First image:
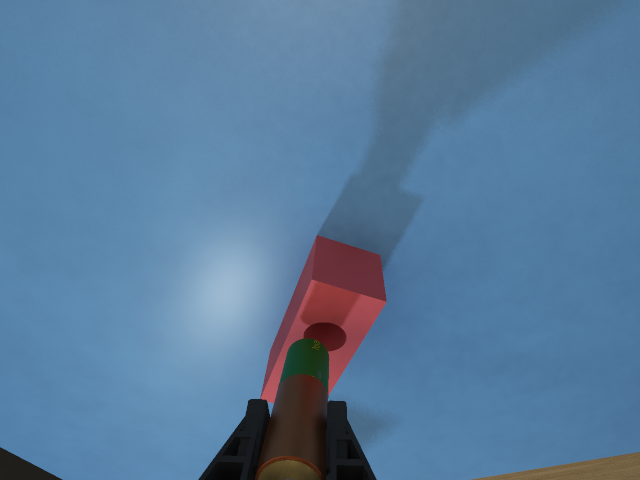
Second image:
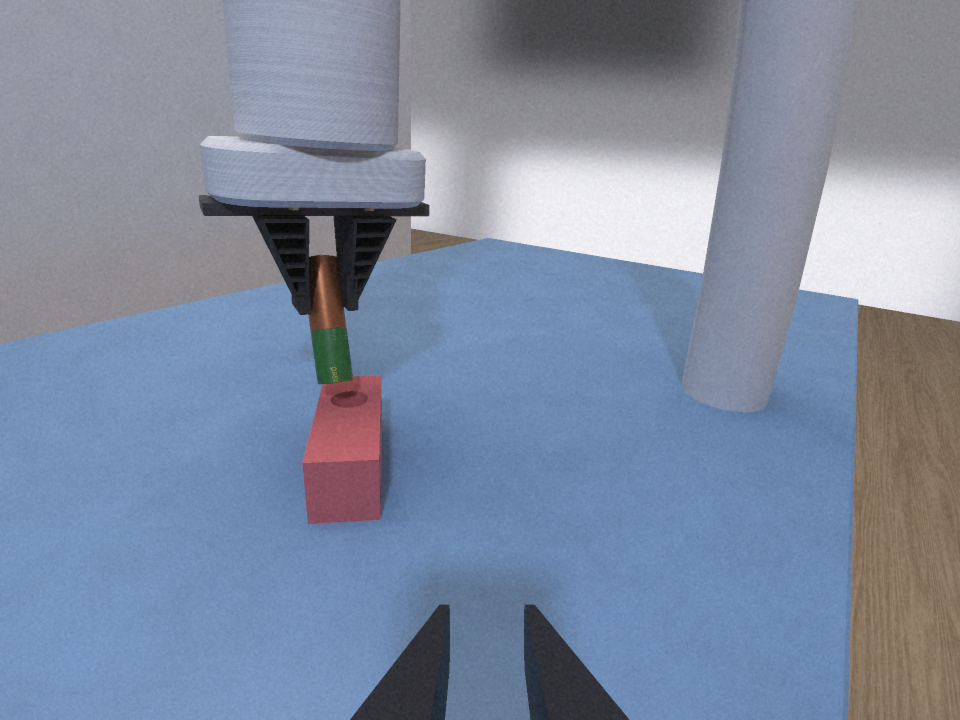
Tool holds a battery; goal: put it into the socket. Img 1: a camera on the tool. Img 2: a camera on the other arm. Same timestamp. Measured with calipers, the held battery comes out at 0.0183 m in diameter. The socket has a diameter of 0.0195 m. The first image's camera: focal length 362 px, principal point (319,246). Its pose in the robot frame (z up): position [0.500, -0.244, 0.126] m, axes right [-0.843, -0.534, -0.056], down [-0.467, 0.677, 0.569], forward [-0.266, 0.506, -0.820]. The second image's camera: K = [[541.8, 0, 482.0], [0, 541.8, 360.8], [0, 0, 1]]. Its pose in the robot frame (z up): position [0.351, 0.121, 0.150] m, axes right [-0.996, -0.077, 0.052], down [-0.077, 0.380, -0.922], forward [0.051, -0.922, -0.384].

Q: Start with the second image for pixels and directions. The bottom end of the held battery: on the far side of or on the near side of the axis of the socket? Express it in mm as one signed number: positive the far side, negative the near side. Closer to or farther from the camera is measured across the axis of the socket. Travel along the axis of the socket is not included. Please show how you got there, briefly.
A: The second image: leading end at (335,382), socket at (349,399)
The first image: leading end at (307,357), socket at (324,337)
Let g be the gap along the axis, d the offset away from the second image's camera, and s the offset to the right in the second image
s ≈ -6.5 mm
In the second image it looks 9.2 mm out along the axis: 0.89 g + 0.45 d + 0.01 s = 9.2
In the first image it looks 8.8 mm out along the axis: 0.75 g - 0.64 d + 0.13 s = 8.8
Solving: g = 11.3 mm, d = -1.8 mm
Answer: -1.8
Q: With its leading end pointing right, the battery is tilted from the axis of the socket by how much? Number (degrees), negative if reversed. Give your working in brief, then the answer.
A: Leading end at (335,382)
50 mm back along its center line: (323,287)
If it were straight, that would be at (330,289)
The difference has a component of 8.0 px left
At about 2.06 px/mm, that's 8.0 / 2.06 = 3.9 mm
Its rear end leans asin(3.9 / 50) = 4° that way, so its leading end points right
Answer: 4
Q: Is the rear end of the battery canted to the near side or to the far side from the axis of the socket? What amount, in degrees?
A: 23° to the far side
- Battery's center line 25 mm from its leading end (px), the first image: (302,392)
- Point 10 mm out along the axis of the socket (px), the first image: (323,355)
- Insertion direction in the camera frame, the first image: [0.06, -0.57, 0.82]
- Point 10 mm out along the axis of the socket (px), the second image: (348,382)
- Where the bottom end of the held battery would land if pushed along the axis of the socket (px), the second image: (336,401)
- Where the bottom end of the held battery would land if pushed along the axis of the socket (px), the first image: (309,337)
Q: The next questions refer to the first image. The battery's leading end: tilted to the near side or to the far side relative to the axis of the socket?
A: Far side
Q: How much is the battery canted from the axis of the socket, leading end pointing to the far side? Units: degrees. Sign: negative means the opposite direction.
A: 23
